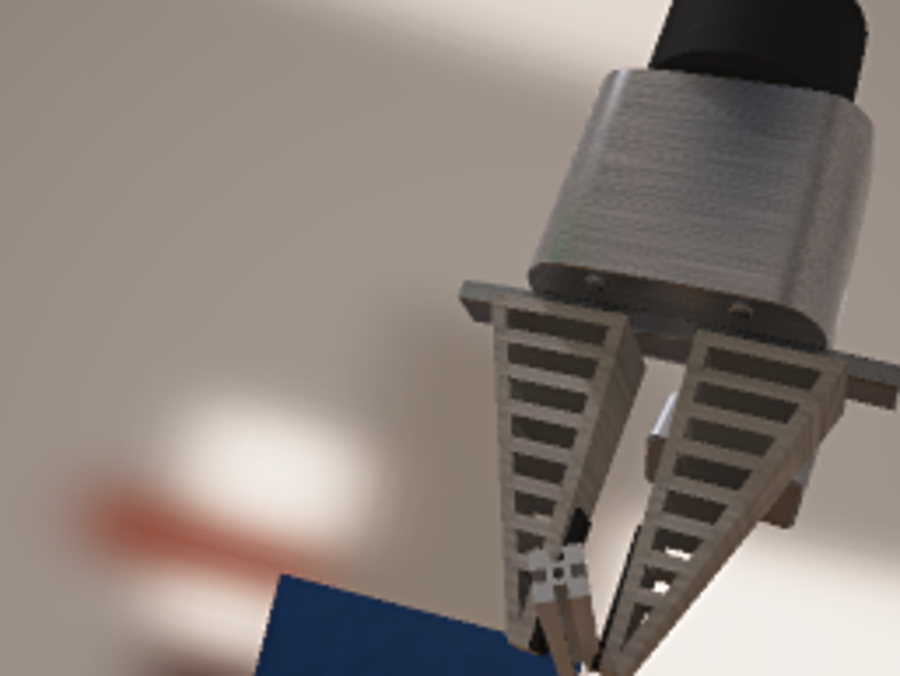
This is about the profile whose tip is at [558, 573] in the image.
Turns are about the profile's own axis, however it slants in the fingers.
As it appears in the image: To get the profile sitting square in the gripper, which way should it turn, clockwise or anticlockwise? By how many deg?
clockwise, 28°
